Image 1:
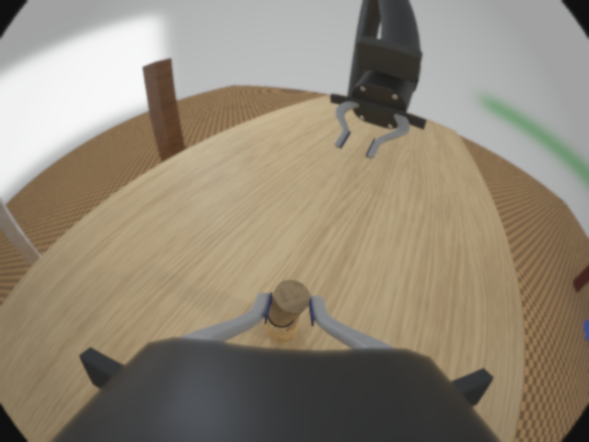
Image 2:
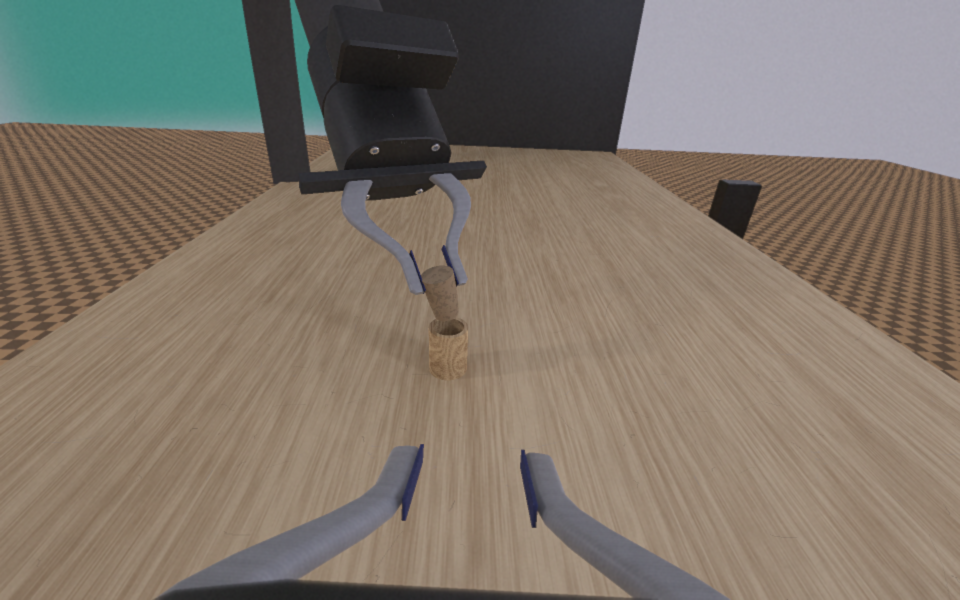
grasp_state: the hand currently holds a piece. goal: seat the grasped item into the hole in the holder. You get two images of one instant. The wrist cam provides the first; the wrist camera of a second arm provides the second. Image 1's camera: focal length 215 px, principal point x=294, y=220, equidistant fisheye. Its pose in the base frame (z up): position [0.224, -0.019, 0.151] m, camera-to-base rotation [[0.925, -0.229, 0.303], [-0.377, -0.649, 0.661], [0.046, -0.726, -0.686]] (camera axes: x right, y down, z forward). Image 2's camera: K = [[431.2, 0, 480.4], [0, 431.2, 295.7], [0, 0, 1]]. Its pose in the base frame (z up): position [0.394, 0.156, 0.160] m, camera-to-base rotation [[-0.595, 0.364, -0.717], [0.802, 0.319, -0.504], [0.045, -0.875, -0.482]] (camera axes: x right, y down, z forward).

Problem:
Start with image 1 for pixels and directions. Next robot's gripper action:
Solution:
Swing the piece's top 13 deg to the left, pivoting on its lower end. Shift the piece 2.9 mm further from the camera. Then push it straight in.
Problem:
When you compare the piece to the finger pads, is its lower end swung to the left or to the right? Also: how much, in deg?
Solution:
13 deg left
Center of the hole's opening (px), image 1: x=281, y=314
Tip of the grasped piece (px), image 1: x=280, y=314
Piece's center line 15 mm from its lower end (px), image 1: x=287, y=304
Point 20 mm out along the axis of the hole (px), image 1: x=281, y=300
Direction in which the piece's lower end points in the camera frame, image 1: [-0.27, 0.70, 0.67]
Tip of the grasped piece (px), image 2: x=446, y=313
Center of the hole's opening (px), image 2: x=448, y=326
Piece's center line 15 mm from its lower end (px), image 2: x=441, y=291
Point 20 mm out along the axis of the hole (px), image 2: x=448, y=295
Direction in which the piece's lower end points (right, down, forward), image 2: [0.15, 0.81, 0.57]
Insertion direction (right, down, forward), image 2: [-0.05, 0.88, 0.48]
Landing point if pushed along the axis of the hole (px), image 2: x=446, y=324
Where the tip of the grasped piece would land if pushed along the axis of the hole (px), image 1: x=280, y=318
